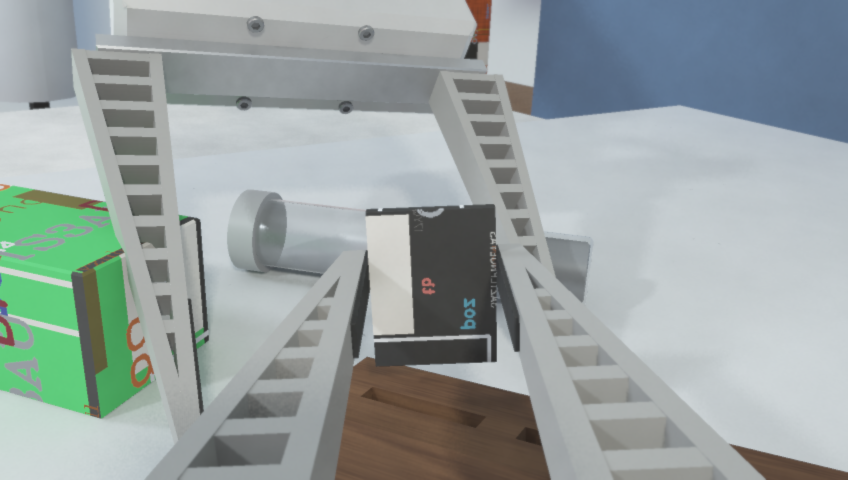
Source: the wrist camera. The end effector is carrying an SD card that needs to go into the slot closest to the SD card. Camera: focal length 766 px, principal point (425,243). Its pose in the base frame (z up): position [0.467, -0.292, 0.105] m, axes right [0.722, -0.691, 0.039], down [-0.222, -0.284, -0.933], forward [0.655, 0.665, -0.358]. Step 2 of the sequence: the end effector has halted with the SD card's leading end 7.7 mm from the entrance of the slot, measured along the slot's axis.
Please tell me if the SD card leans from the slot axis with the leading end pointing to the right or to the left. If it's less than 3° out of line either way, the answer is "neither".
neither
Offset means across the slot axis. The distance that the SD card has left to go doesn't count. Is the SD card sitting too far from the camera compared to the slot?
Yes
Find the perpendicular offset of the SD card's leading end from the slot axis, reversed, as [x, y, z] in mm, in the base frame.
[-4.7, -0.2, -0.1]
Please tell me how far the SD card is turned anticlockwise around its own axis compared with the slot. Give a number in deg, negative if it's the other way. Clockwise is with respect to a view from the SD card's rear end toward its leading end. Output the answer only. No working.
31
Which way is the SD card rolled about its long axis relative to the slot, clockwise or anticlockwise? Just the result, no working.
Anticlockwise
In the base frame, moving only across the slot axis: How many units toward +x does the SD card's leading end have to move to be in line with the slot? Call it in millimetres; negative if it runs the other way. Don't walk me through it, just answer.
-4.7
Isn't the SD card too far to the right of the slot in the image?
Yes
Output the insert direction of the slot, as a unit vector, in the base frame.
[0.03, -0.09, -1.00]
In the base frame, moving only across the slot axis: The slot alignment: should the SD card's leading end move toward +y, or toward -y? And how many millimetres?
0.2 mm -y
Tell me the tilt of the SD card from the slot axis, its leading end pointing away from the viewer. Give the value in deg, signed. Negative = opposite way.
1
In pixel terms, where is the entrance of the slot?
(421,406)
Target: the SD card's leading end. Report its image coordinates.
(436,362)
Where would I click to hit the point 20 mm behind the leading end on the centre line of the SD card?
(432,268)
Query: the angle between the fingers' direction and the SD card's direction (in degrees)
89
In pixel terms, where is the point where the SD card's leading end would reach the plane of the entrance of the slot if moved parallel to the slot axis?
(437,396)
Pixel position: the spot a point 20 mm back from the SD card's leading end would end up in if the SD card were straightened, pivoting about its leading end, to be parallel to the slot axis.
(432,267)
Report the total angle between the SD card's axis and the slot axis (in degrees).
1
